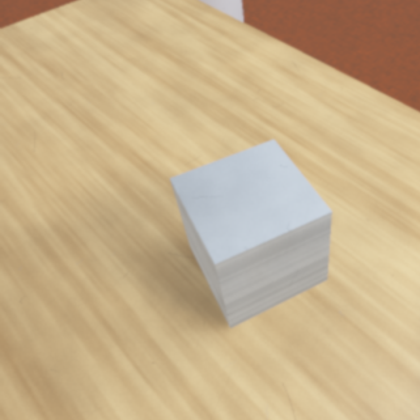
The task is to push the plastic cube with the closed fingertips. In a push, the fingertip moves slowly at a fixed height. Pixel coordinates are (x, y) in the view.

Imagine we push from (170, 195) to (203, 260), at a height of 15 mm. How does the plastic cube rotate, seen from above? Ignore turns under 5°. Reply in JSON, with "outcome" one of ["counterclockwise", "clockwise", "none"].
{"outcome": "counterclockwise"}
